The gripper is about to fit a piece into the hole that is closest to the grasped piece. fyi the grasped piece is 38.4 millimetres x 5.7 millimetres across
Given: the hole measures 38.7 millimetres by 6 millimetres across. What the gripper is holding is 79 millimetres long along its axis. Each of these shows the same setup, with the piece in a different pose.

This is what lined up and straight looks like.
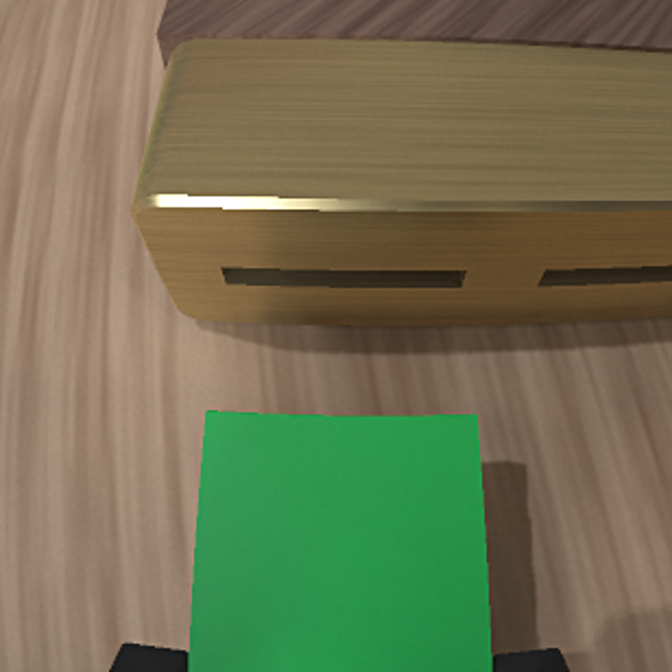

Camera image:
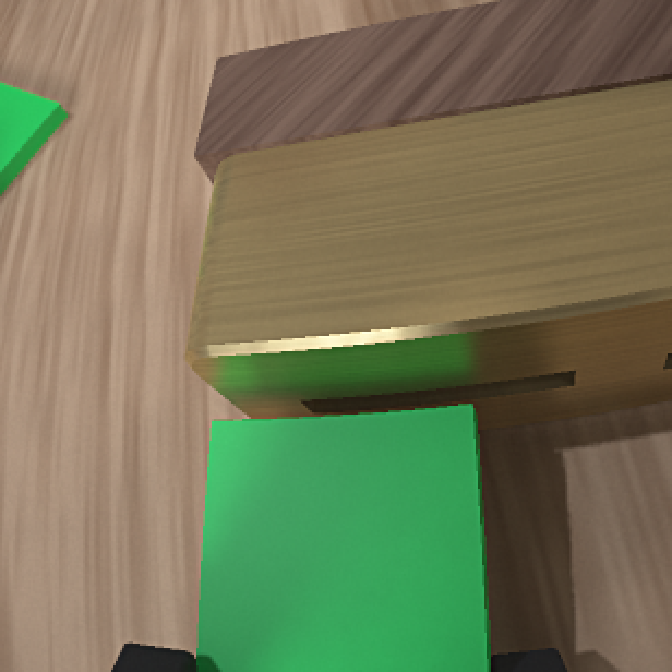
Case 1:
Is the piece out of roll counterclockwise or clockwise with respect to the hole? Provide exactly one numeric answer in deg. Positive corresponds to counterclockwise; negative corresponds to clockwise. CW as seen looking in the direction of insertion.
-1
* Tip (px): [341, 420]

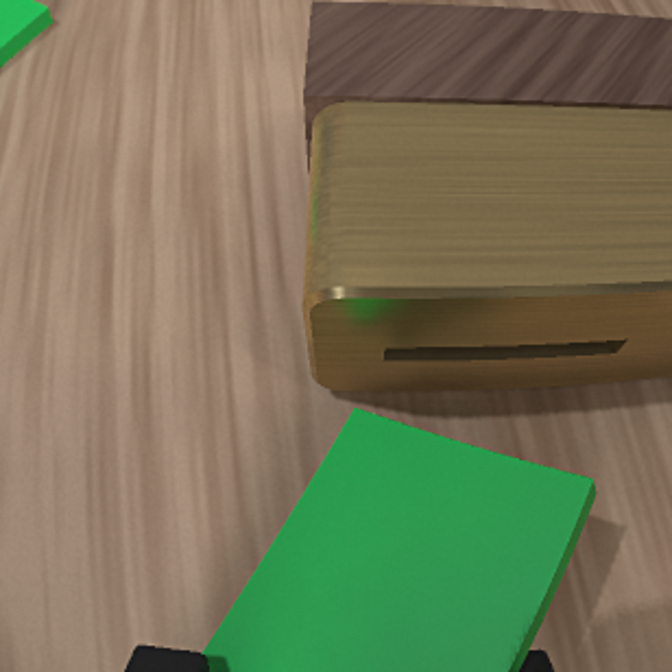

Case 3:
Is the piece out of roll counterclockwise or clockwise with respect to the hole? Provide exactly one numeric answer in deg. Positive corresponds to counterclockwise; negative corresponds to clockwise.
+25
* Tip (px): [469, 450]

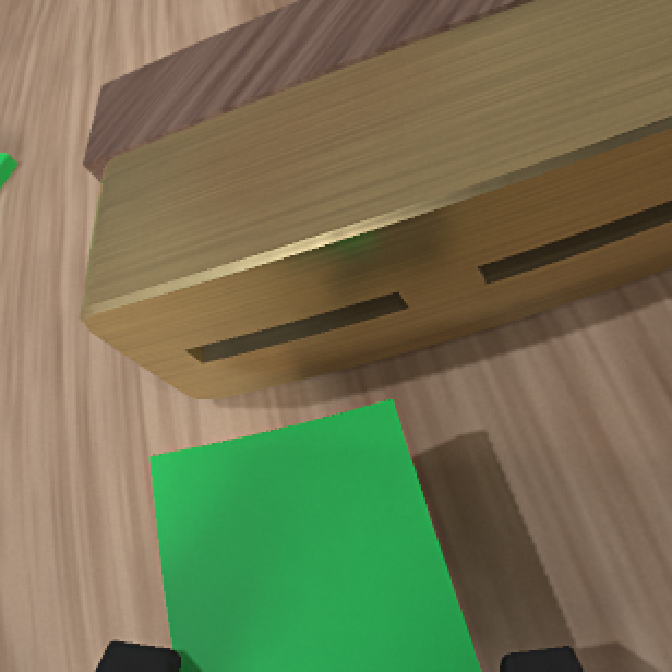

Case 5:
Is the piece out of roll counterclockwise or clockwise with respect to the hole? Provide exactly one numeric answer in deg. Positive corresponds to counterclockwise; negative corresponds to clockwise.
-14
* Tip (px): [272, 437]

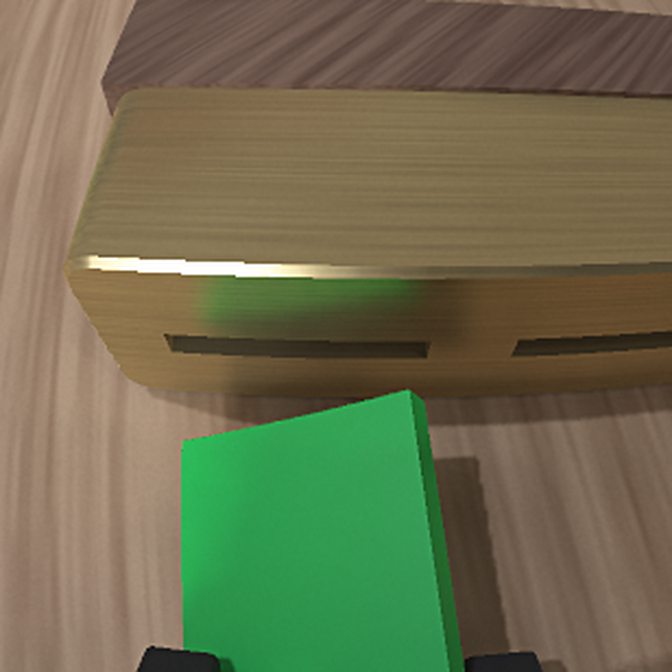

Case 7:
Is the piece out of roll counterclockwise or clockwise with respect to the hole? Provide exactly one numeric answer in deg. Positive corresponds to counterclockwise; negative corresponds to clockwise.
+27
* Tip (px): [295, 424]
